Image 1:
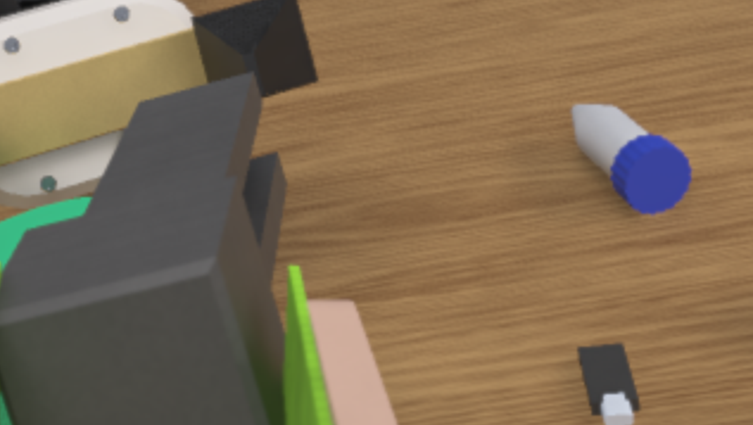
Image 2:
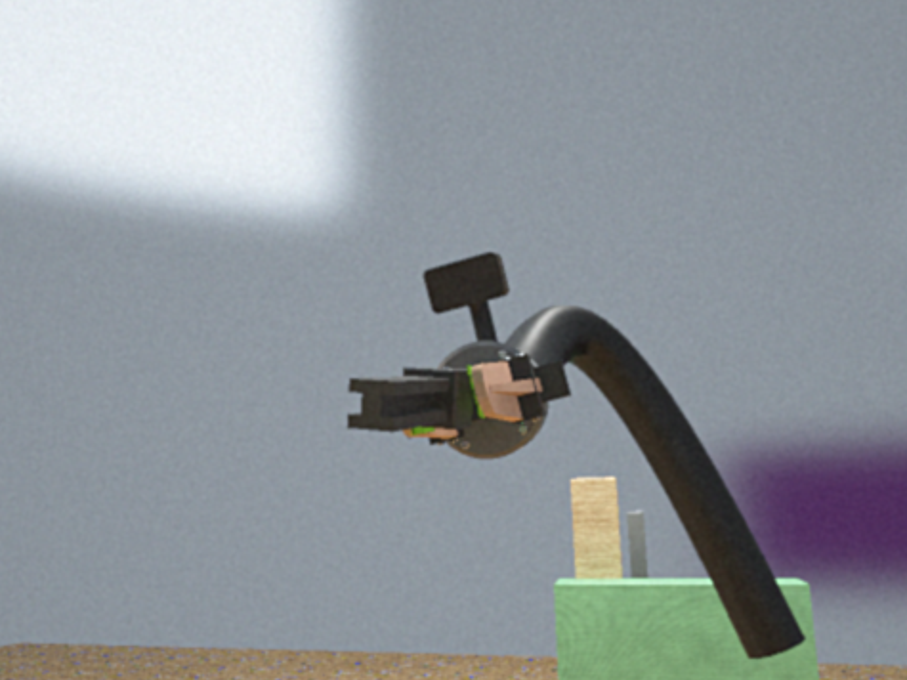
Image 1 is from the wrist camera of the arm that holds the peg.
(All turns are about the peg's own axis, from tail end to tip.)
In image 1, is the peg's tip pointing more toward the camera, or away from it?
Away
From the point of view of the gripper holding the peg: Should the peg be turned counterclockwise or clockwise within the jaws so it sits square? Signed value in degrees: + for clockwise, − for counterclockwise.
18.6
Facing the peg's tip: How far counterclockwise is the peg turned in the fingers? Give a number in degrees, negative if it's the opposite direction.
-18.6
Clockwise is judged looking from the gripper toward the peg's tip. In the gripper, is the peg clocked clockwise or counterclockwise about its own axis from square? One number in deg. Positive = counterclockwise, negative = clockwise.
18.6
